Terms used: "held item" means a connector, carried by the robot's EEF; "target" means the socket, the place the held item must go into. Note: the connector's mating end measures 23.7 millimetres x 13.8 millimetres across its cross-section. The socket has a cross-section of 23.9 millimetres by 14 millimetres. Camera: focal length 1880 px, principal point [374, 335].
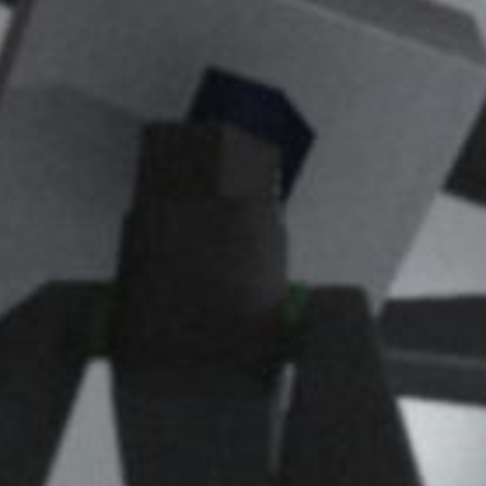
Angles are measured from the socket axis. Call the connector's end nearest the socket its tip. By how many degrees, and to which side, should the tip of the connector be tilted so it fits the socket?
8.6° to the left
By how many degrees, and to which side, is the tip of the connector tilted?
8.6° to the right
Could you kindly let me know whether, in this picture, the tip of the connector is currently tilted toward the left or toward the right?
The tip is tilted toward the right.
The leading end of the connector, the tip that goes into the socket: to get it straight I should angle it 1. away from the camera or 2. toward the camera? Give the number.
1
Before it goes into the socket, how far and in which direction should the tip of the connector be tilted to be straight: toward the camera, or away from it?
19.7° away from the camera
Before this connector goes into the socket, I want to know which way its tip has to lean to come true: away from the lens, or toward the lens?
Away from the lens
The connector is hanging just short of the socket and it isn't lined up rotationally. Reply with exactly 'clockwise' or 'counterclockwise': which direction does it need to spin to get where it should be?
clockwise
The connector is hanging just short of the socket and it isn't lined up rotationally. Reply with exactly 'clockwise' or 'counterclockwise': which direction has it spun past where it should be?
counterclockwise
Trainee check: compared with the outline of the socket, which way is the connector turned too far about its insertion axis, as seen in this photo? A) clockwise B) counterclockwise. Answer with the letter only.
B
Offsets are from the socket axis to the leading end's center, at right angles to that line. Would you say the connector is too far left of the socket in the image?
Yes
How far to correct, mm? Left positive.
-1.7 mm
